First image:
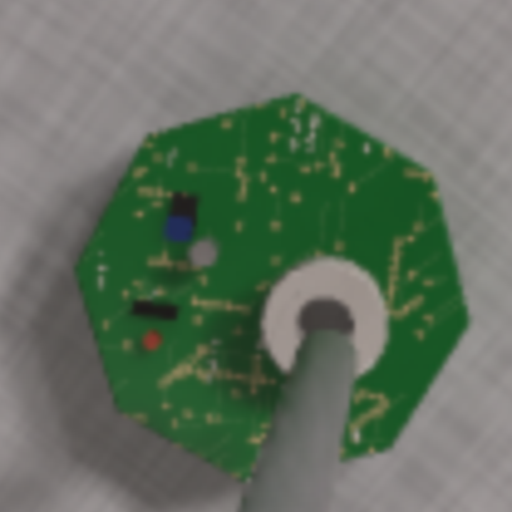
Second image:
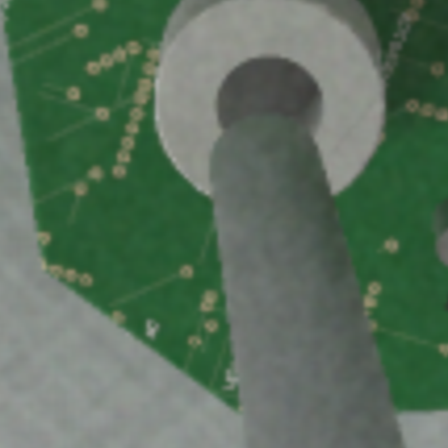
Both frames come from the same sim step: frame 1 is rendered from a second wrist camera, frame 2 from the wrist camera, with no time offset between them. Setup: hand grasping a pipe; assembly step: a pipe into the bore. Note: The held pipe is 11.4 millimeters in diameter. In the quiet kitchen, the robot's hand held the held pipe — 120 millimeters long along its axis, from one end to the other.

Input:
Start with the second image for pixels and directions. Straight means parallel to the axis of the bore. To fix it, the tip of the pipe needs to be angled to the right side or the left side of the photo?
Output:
It needs to be angled to the right side.
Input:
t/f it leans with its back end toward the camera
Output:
true
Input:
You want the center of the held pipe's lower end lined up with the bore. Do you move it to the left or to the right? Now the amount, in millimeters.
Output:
0.3 mm right
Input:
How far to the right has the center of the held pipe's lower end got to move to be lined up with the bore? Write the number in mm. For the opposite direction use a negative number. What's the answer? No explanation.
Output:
0.3
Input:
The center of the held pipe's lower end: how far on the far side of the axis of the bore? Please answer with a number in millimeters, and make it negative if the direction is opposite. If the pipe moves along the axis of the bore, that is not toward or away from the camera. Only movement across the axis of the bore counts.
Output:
-2.2
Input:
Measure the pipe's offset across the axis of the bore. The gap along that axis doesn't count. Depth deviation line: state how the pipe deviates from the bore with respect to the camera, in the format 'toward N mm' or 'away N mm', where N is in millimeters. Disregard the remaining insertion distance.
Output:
toward 2.2 mm
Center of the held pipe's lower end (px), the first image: (326, 358)
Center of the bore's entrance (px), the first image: (324, 325)
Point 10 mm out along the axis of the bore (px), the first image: (324, 334)
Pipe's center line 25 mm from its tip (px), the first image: (314, 401)
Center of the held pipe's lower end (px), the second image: (265, 168)
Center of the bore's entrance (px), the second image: (270, 107)
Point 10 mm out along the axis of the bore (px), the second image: (269, 142)
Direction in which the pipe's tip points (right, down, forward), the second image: [-0.11, -0.50, 0.86]
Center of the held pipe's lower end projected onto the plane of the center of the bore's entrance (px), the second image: (267, 88)
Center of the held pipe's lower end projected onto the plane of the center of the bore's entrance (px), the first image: (327, 336)
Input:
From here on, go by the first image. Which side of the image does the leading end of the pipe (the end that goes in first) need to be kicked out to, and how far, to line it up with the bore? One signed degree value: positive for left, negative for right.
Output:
3.6°
